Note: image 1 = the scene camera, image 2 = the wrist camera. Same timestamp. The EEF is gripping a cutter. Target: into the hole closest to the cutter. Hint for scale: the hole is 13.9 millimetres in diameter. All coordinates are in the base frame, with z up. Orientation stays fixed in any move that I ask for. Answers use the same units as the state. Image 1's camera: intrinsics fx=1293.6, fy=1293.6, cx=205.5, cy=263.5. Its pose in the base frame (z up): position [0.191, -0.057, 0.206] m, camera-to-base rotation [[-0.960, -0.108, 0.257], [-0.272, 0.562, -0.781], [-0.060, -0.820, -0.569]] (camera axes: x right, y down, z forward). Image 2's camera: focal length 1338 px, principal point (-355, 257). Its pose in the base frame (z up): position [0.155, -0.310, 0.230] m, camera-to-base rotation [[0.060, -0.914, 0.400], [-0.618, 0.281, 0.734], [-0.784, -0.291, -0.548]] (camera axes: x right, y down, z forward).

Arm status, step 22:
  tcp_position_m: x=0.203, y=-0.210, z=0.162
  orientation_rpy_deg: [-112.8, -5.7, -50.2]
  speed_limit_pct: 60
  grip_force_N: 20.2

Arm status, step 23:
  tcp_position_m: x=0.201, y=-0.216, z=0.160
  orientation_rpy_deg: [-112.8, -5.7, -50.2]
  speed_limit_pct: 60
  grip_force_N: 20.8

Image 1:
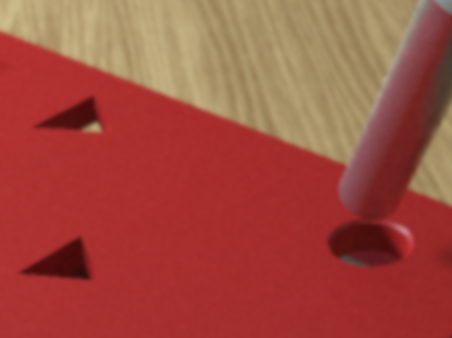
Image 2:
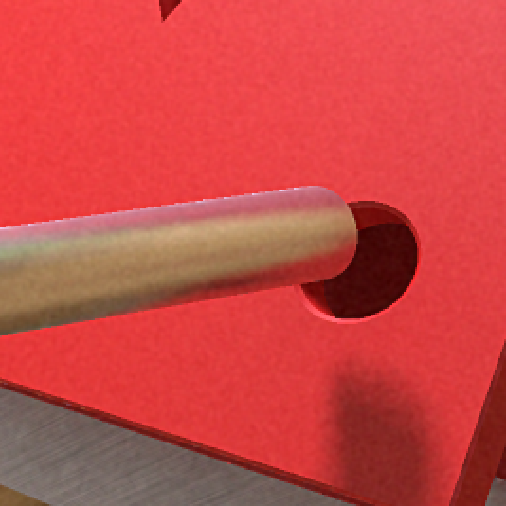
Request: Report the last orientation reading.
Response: [-112.8, -5.7, -50.2]
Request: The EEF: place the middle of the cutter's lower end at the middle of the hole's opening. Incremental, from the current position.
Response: x=-0.001, y=0.001, z=-0.009
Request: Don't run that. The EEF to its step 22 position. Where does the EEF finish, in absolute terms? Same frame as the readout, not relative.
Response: x=0.203, y=-0.210, z=0.162
